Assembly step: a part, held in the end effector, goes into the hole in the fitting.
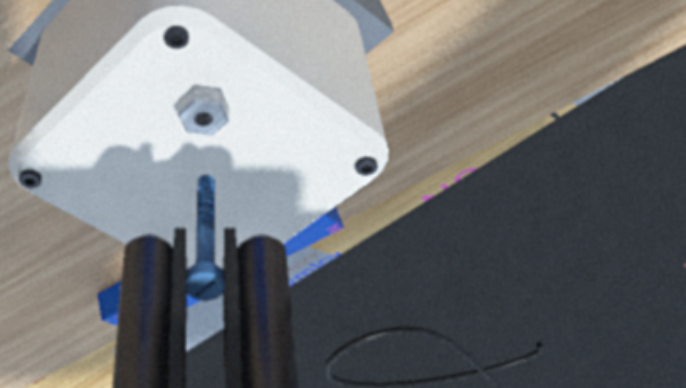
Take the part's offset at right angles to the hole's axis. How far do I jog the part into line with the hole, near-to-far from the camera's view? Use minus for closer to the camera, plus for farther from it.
-6.9 mm

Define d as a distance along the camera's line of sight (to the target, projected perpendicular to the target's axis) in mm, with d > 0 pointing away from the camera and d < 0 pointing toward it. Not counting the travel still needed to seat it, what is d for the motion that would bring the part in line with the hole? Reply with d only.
-6.9

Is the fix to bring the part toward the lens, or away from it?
Toward the lens, 6.9 mm.

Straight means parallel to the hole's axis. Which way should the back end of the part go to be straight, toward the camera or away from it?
Away from the camera, by 6°.

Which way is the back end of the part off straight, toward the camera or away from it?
Toward the camera, by 6°.

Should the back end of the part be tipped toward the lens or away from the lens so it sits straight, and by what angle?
Away from the lens, 6°
